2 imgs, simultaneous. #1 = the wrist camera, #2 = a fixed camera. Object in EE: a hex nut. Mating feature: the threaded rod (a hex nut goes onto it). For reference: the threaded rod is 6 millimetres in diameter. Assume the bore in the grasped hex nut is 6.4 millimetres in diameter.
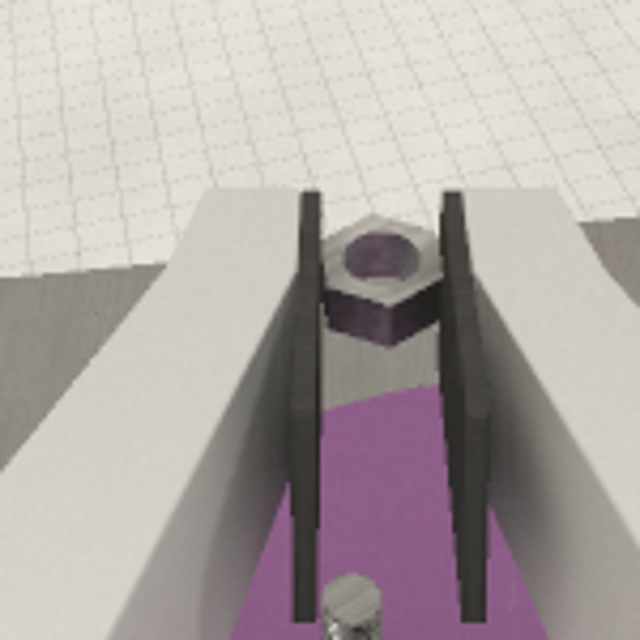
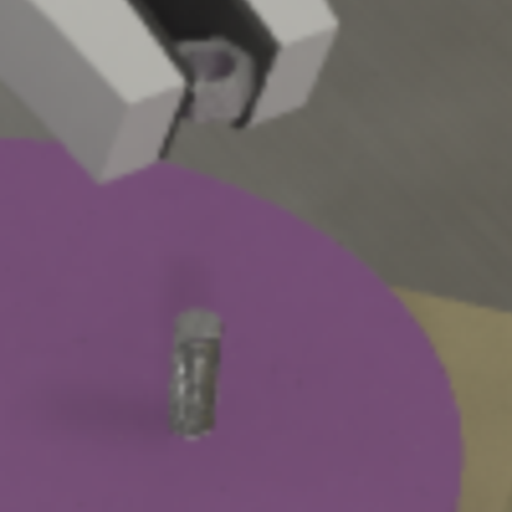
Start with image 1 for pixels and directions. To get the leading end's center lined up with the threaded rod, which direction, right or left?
left
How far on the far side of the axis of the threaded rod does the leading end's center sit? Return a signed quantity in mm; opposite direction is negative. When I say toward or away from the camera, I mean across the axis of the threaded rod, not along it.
1.2
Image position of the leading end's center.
[381, 302]
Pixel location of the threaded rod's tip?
[352, 597]
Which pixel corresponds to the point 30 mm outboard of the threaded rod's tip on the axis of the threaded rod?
[352, 377]
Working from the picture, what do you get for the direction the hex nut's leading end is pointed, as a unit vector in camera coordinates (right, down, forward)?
[0.00, 0.80, 0.60]
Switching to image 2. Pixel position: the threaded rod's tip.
[198, 323]
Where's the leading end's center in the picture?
[206, 98]
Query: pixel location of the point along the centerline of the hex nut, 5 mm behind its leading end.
[209, 65]
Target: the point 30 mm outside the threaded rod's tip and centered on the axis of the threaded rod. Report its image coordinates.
[213, 137]
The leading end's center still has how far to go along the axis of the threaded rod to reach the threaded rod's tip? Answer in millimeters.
37.8 mm
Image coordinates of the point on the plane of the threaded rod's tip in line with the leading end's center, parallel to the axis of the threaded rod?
[188, 334]
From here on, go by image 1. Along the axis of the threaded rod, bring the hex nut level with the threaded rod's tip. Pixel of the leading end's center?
[376, 587]
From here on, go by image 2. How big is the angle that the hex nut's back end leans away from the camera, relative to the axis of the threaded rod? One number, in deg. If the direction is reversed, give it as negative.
0
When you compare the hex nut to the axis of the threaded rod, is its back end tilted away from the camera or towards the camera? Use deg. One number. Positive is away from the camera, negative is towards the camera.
0
